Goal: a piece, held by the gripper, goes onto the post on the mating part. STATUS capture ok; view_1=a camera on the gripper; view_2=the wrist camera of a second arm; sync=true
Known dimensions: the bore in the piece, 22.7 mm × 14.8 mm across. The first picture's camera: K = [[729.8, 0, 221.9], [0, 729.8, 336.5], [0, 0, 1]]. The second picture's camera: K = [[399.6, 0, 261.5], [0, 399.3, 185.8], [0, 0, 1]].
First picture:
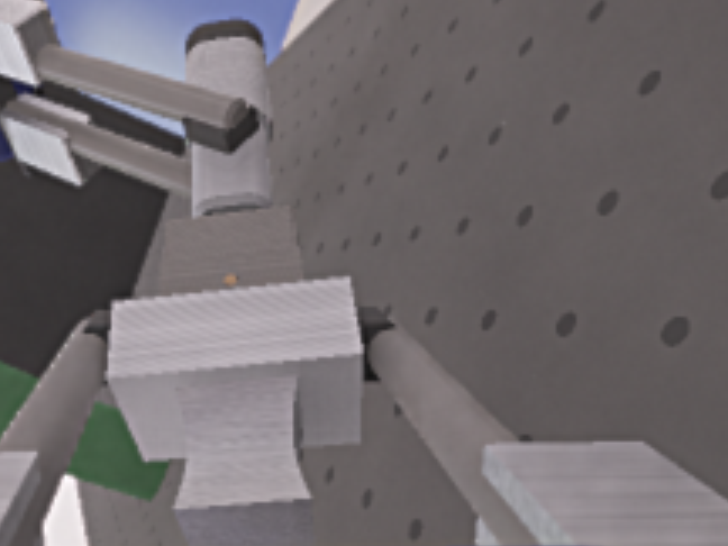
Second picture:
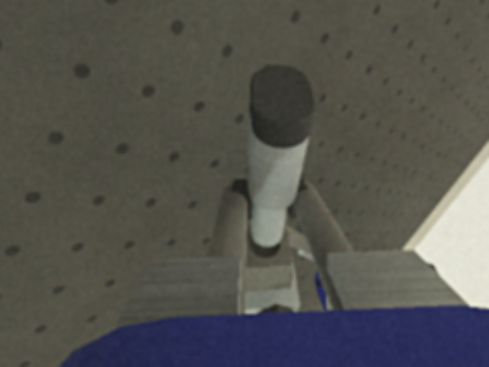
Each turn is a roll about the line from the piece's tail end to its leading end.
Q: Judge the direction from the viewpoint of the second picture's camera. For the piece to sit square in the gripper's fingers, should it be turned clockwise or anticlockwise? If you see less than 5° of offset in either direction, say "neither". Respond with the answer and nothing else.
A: Anticlockwise
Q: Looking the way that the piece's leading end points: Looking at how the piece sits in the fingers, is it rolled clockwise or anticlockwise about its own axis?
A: Anticlockwise
